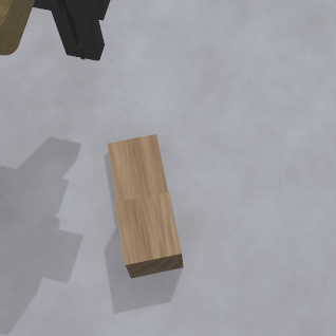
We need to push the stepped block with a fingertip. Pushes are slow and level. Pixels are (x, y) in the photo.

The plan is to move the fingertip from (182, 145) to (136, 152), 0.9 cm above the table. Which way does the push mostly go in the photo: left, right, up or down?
left

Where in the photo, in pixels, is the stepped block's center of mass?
(146, 217)

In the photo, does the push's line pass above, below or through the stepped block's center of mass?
Above it

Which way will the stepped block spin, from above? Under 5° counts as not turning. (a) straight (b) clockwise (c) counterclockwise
c
